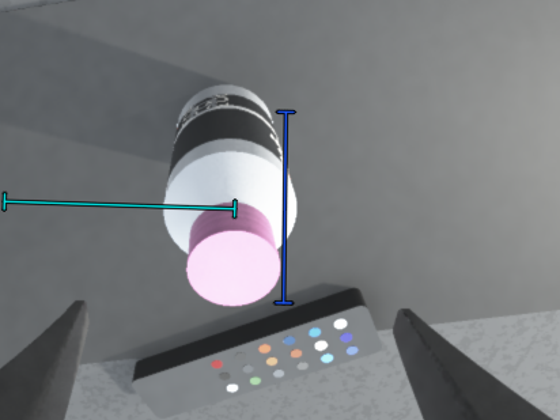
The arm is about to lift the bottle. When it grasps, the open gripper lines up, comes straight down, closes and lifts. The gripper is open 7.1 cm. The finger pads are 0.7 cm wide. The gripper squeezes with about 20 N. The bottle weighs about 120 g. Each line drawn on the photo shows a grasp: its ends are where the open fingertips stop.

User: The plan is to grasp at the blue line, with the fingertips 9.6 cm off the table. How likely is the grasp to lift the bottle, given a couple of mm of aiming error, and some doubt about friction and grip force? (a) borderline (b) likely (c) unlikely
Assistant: c
